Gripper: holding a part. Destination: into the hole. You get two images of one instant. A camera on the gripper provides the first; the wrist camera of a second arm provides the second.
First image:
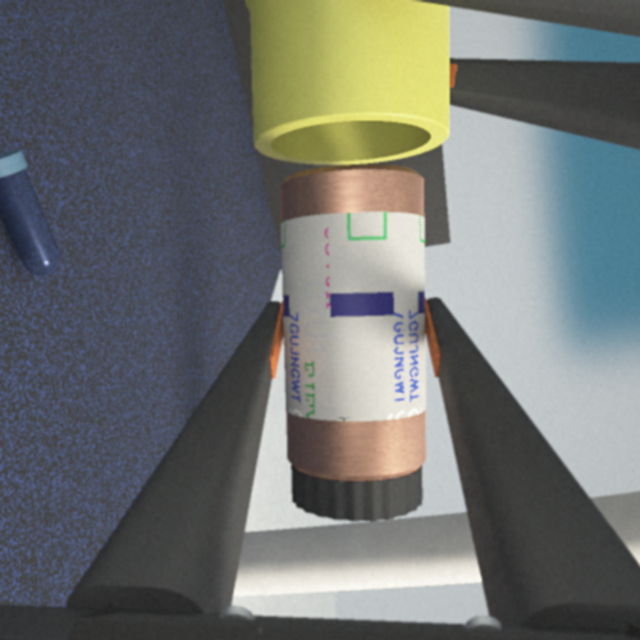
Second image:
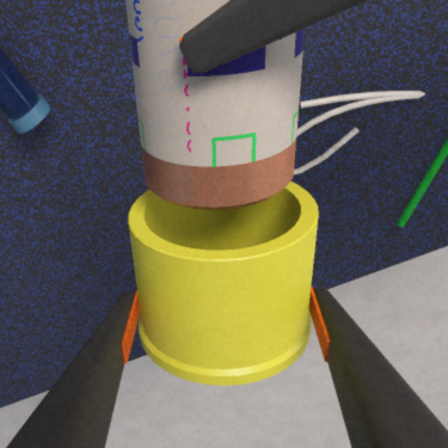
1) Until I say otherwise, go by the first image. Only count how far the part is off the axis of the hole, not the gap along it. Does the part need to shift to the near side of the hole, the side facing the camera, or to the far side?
near
